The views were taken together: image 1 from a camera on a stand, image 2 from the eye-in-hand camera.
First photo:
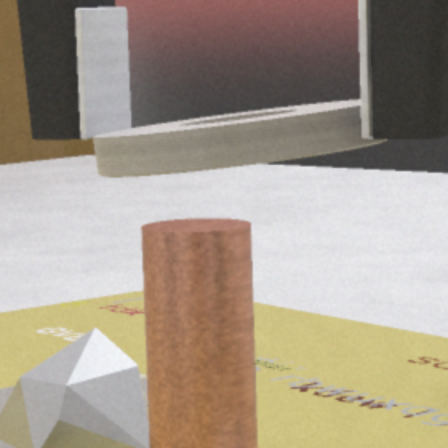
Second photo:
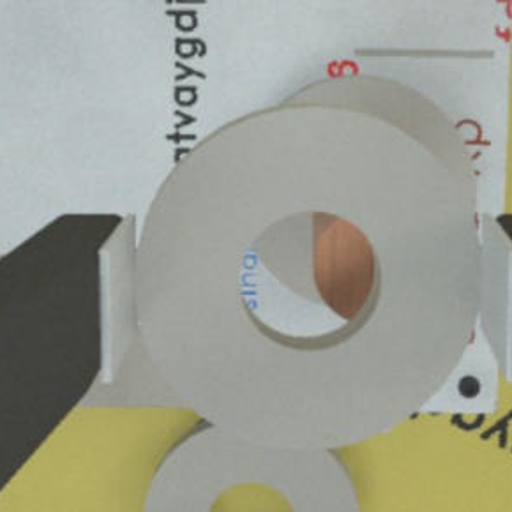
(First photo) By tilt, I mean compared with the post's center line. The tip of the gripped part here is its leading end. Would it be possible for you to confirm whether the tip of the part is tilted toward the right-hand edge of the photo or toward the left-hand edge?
It is tilted toward the right-hand edge.
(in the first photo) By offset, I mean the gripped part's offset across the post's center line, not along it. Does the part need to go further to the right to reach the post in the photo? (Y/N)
N
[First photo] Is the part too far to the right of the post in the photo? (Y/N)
Y
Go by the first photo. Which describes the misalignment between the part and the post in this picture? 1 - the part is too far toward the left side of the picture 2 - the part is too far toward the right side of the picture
2
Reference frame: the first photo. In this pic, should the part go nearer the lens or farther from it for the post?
Farther
